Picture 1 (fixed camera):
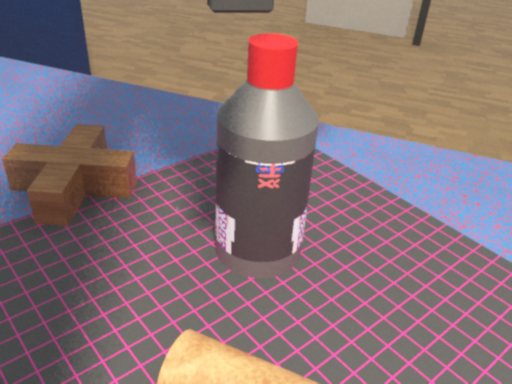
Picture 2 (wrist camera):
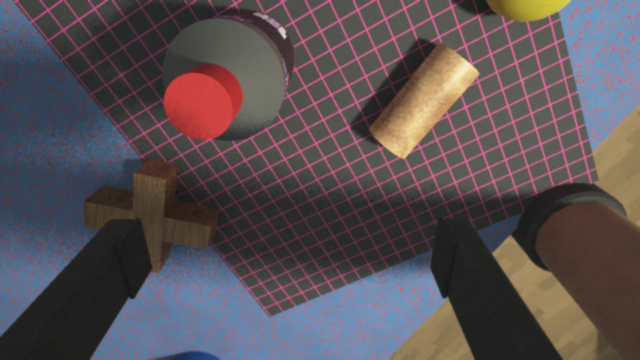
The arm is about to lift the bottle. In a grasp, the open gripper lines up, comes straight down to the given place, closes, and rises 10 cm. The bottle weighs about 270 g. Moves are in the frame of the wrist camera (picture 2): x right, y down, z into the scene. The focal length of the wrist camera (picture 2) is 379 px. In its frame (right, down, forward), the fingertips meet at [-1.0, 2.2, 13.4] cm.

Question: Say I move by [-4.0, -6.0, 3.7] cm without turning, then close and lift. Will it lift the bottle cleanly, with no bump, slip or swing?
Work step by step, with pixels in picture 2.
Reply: Open fingertips: [95, 97] and [320, 96]
Their height above the table: 13.7 cm
Way in: clear.
The fingers overlap it by 1.7 cm from their tips.
Width at the pads: 2.7 cm
Once gripped, the pads press on it head-on.
Weight: about 270 g
Center of mass: [239, 69], 0.1 cm horizontally from the middle of where it's gripped
The pads can hold that.
Answer: Yes

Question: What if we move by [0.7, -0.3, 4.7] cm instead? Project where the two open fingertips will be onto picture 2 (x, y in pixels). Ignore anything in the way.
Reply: [207, 220] and [418, 220]

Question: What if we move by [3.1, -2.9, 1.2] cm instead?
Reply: [242, 162] and [505, 162]

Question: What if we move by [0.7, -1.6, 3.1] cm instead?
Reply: [195, 195] and [427, 195]
